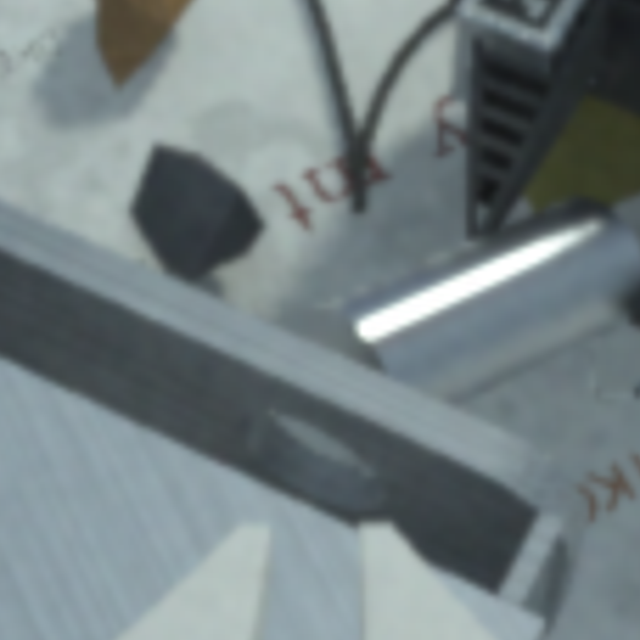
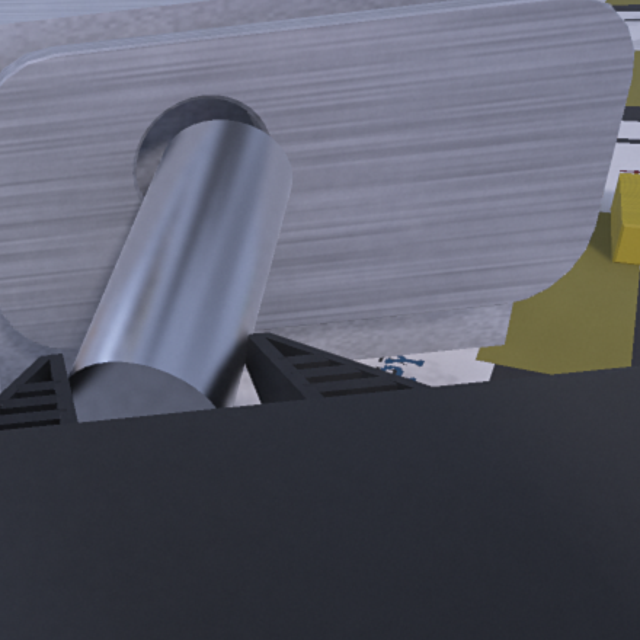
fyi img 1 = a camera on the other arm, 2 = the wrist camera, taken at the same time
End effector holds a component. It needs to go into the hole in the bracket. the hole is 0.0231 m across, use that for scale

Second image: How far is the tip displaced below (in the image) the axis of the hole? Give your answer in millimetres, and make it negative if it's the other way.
-0.4

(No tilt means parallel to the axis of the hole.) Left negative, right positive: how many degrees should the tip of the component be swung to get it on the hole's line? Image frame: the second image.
-23°

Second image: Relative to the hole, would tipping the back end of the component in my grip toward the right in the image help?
Yes

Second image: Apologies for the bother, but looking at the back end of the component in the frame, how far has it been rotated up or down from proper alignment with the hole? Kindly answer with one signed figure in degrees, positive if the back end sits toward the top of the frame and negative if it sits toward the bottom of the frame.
-20°
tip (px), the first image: [343, 378]
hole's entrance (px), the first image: [333, 423]
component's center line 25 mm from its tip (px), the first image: [469, 319]
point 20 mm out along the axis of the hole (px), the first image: [396, 315]
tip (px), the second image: [224, 175]
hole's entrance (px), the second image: [202, 165]
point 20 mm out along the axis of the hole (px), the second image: [232, 205]
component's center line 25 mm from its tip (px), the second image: [189, 276]
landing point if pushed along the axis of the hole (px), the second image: [214, 163]
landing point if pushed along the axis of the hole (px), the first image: [320, 416]

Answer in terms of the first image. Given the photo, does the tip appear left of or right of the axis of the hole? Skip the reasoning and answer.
left

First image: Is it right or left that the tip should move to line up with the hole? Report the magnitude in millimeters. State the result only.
2.1 mm right
